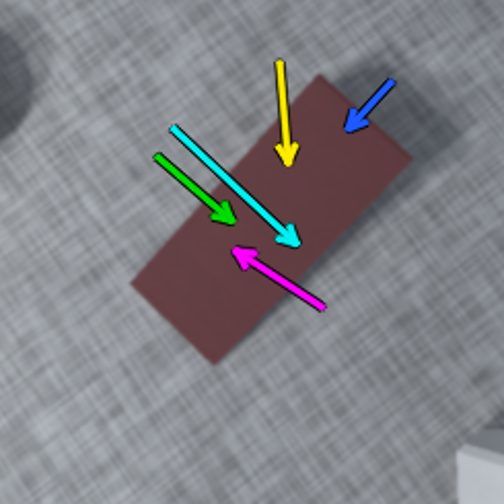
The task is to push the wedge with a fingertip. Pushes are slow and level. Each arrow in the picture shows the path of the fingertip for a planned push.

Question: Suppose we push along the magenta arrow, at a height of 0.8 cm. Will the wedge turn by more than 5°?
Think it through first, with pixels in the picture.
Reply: The push goes from (322, 307) to (236, 251).
In the picture, it goes mostly left.
The center of mass is at (290, 194).
The push's line passes below the center of mass.
Pushing left, below the center of mass, turns it clockwise.
Answer: Yes
